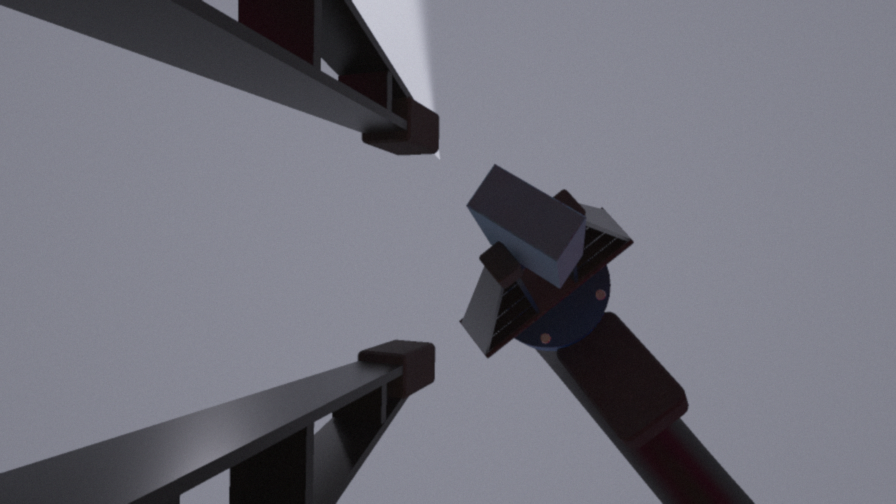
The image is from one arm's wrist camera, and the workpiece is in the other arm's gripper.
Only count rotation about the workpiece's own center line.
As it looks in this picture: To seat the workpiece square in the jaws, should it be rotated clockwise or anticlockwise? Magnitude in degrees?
18° clockwise

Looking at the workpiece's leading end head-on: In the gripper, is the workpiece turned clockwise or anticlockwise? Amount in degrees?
18° anticlockwise

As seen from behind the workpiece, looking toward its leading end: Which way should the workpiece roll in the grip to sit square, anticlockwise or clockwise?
Anticlockwise

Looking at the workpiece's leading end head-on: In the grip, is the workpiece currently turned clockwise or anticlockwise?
Anticlockwise
